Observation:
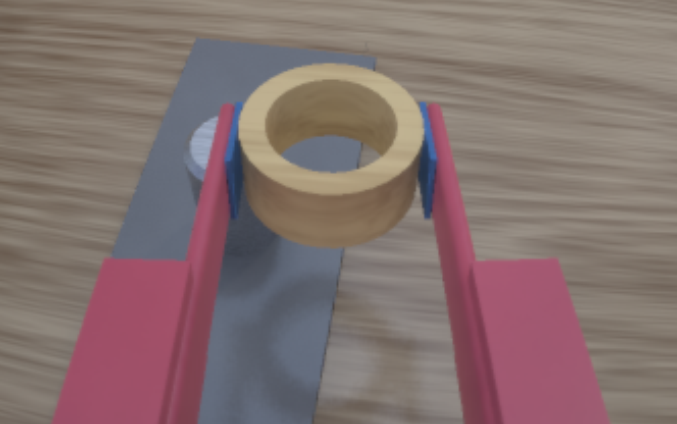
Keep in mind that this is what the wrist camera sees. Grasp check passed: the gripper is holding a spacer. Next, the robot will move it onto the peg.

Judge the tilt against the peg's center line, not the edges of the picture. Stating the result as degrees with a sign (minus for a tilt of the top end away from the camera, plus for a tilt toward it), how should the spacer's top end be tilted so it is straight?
+5°
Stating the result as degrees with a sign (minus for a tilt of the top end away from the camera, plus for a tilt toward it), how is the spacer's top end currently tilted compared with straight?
-5°
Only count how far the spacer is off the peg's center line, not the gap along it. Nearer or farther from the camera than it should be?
nearer
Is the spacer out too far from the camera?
No
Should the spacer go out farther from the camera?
Yes
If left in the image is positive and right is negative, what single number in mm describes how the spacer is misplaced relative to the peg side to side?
-22.2 mm
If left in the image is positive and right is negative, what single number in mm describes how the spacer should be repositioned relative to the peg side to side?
+22.2 mm
